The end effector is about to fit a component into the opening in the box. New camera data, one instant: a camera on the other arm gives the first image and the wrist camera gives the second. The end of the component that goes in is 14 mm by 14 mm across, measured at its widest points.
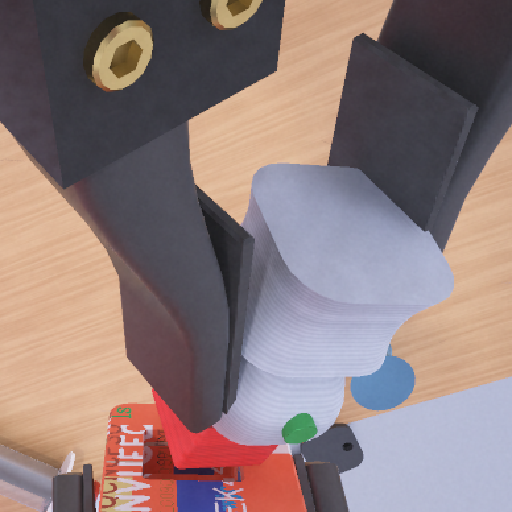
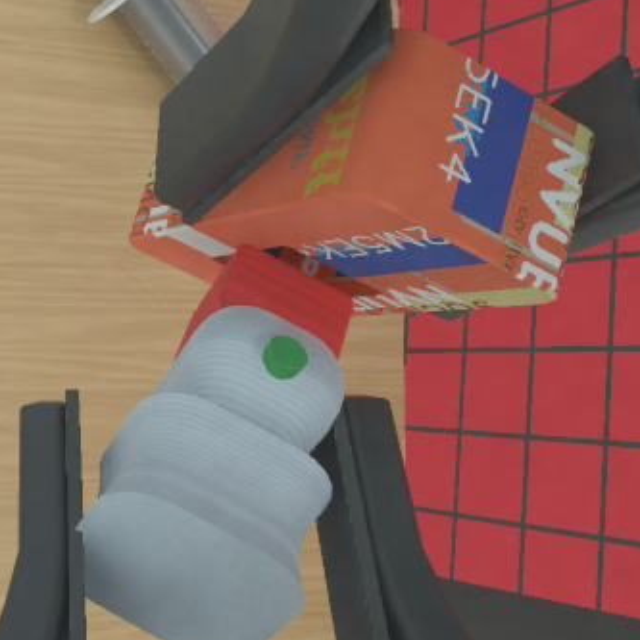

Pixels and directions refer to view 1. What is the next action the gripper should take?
Tilt the component's rear end 21.0° left and 24.4° farther from the camera, pivoting on its leading end. Turn it 20.6° clockwise, as seen from its rear end. Move the component 2 mm left. Then slide it straight in.
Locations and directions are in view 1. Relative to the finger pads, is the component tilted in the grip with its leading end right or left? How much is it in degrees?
left, 20.4°
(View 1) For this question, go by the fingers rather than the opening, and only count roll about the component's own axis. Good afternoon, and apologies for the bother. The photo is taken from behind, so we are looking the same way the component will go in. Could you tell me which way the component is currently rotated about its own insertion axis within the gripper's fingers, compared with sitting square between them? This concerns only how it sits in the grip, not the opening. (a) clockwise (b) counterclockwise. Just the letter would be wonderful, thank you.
a
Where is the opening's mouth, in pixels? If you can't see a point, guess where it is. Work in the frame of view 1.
(191, 454)
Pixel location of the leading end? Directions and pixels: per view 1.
(204, 427)
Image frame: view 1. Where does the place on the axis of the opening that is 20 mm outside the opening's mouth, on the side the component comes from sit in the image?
(196, 330)
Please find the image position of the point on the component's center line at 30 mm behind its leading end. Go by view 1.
(306, 291)
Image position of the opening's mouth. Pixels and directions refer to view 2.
(294, 275)
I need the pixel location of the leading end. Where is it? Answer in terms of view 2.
(271, 305)
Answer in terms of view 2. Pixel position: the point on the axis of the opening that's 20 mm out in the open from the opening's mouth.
(247, 439)
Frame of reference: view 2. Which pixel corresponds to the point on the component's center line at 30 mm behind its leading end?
(201, 502)
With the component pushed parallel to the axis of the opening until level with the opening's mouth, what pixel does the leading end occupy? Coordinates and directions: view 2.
(281, 269)
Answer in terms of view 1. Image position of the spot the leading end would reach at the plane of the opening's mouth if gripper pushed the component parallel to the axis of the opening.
(203, 453)
